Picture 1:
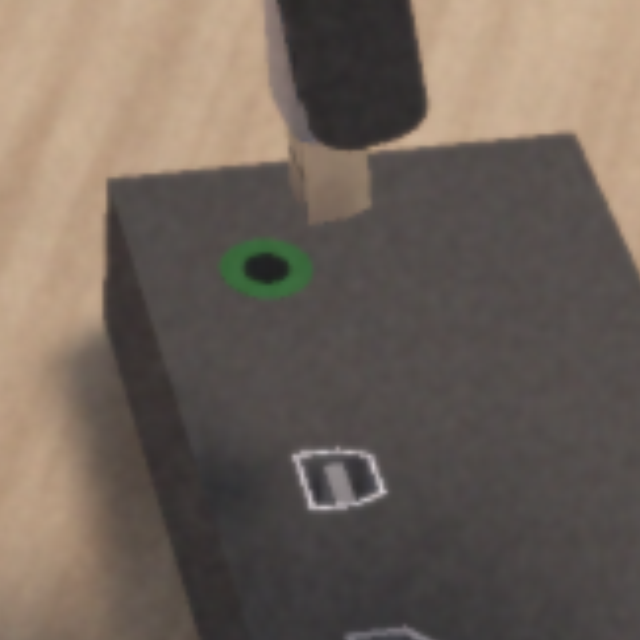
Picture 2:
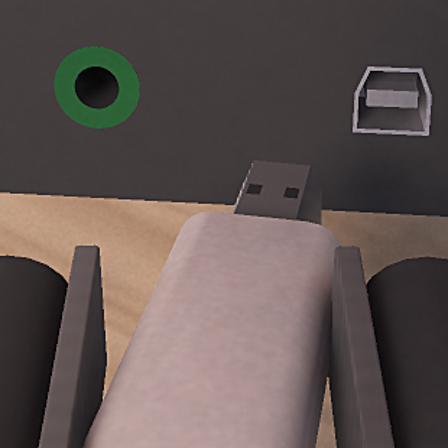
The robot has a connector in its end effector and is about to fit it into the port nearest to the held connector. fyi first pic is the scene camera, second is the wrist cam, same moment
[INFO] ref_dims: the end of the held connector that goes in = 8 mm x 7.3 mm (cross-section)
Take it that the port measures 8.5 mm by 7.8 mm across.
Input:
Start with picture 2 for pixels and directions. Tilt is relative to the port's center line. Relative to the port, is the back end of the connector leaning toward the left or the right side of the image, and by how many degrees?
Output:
Toward the left side, 8 degrees

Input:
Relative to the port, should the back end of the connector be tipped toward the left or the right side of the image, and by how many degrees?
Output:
Toward the right side, 8 degrees

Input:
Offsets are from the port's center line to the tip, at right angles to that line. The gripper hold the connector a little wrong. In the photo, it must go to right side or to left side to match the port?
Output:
Right side

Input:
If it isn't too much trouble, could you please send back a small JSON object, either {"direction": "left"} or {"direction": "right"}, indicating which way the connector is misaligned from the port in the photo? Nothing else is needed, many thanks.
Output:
{"direction": "left"}

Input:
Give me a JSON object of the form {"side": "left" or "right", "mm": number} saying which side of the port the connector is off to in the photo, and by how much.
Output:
{"side": "left", "mm": 13}

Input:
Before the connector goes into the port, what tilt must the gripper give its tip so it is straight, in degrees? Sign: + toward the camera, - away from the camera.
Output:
-5°

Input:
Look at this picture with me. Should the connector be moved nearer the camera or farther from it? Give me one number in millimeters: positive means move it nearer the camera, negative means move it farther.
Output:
-2 mm

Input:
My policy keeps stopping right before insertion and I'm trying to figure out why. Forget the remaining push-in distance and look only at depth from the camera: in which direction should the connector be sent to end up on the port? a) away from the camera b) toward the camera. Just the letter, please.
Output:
a

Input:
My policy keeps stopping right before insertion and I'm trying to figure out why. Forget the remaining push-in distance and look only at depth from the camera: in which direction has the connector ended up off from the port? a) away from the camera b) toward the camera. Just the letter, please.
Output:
b
